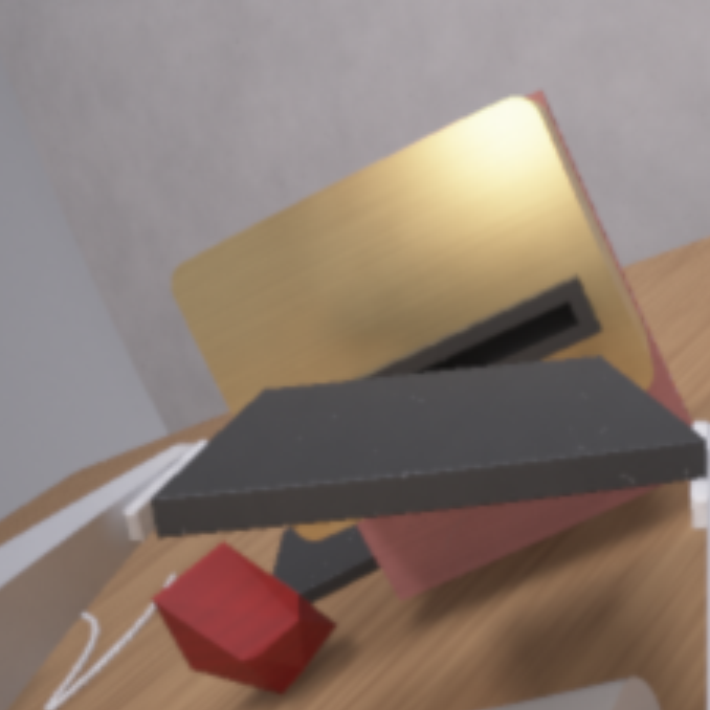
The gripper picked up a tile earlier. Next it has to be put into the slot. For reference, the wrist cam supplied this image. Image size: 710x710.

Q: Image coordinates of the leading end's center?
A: x=432, y=384

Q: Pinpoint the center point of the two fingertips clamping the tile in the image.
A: x=441, y=447

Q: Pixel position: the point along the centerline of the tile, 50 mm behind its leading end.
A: x=430, y=433

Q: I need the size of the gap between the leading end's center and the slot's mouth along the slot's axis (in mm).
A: 16 mm

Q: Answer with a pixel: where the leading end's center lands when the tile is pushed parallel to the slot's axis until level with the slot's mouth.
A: x=444, y=364

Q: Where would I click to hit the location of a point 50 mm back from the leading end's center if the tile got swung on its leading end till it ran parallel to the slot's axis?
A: x=382, y=470

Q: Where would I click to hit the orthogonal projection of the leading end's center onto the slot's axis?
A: x=417, y=400

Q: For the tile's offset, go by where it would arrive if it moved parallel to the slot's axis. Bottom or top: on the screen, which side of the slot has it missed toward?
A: top

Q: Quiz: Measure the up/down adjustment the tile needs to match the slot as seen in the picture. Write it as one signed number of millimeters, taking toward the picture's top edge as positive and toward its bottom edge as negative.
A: -3 mm

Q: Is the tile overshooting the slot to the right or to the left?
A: right

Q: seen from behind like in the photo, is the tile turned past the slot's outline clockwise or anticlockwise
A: clockwise

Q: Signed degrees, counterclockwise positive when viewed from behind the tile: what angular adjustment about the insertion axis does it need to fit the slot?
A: +21

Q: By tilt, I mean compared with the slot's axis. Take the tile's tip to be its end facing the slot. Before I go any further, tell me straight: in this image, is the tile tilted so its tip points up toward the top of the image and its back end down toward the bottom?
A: No

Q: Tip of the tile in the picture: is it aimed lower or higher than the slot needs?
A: lower
